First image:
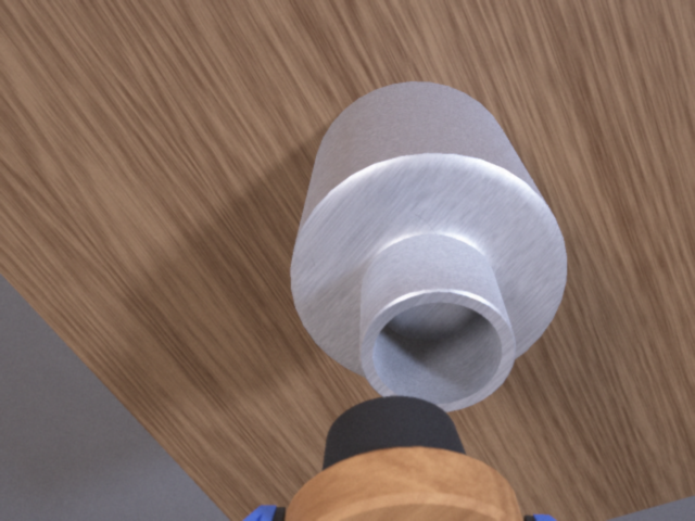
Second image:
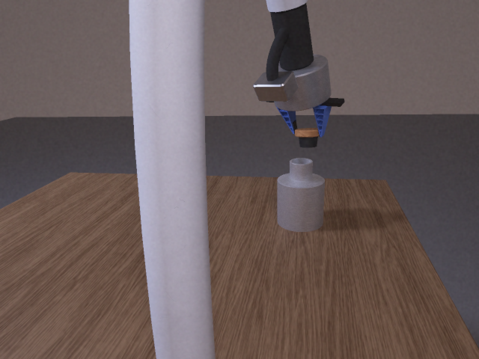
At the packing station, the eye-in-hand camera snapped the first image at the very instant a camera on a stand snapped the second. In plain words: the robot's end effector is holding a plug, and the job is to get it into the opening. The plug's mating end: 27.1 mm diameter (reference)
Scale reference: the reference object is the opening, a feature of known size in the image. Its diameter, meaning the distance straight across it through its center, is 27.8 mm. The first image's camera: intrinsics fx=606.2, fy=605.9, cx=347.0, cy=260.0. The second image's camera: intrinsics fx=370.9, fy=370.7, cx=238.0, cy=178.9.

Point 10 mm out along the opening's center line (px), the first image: (441, 387)
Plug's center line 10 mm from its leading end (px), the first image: (397, 488)
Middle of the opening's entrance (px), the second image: (301, 161)
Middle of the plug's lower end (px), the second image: (308, 146)
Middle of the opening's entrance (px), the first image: (436, 355)
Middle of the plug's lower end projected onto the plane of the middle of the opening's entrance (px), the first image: (388, 361)
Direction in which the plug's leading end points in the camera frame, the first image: [-0.04, -0.56, 0.83]
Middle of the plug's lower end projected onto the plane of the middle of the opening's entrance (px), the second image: (307, 161)
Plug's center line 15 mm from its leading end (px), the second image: (308, 136)
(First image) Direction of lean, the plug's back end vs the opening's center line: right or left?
Right
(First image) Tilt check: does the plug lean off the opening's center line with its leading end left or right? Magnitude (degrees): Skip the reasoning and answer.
3.8 degrees left
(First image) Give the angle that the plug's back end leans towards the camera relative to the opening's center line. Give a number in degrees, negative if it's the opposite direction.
-5.0
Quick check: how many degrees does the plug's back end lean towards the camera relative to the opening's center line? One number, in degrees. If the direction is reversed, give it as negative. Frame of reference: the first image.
-5.0
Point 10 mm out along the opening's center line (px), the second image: (301, 154)
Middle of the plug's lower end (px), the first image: (391, 441)
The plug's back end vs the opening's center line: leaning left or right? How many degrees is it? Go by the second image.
1.7 degrees left
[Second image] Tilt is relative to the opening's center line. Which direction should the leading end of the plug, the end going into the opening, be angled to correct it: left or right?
left
